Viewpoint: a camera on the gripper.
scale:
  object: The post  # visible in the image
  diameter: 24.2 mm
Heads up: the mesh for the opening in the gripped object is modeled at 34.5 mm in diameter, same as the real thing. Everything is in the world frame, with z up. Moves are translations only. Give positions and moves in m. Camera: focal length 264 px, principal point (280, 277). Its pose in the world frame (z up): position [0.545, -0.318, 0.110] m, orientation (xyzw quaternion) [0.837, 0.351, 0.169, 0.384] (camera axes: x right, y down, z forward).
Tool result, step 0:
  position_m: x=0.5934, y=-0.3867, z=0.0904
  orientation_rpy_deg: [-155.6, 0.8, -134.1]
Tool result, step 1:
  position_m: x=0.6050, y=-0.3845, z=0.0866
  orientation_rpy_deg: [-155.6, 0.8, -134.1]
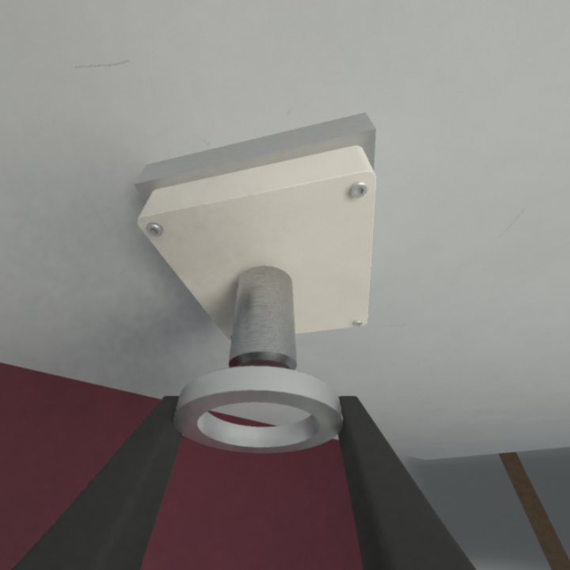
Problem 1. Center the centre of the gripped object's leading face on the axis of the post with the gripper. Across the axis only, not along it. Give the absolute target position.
x=0.6091, y=-0.3884, z=0.0866
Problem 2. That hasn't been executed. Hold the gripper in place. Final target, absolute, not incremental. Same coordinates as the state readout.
x=0.6050, y=-0.3845, z=0.0866
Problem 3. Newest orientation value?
[-155.6, 0.8, -134.1]
